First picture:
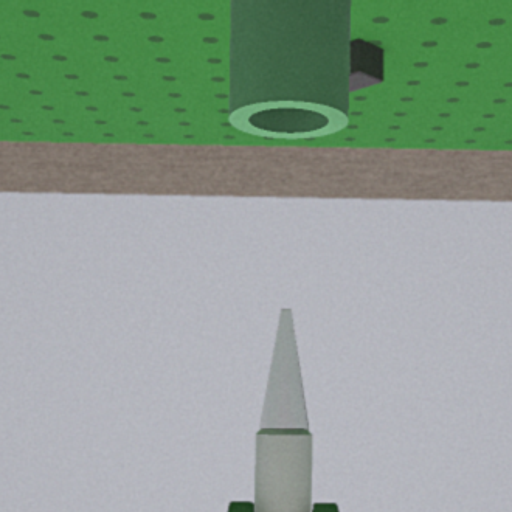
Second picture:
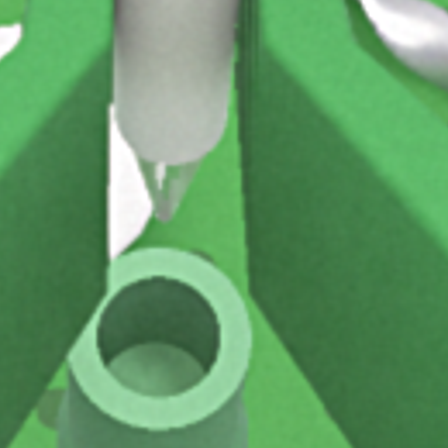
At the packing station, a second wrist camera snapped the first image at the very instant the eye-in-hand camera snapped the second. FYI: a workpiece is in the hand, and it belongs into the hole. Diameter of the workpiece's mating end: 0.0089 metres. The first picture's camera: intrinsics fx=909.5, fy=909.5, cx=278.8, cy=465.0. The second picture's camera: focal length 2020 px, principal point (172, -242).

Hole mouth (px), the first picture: (288, 121)
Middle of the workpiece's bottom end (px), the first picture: (286, 309)
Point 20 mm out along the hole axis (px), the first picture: (286, 239)
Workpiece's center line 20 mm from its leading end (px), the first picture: (284, 423)
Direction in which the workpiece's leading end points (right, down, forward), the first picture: [0.02, -1.00, -0.07]
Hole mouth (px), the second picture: (158, 336)
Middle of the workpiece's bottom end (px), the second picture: (164, 213)
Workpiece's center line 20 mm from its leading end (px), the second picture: (169, 121)
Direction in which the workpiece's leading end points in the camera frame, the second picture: [-0.03, 0.59, 0.80]
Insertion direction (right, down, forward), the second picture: [-0.03, 0.59, 0.80]
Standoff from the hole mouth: 32 mm
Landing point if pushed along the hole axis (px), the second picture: (156, 332)
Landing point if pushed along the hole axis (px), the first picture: (289, 121)
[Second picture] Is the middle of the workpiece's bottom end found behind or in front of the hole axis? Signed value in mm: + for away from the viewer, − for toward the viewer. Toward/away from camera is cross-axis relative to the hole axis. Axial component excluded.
0
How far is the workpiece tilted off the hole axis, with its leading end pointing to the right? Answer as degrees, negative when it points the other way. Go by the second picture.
0
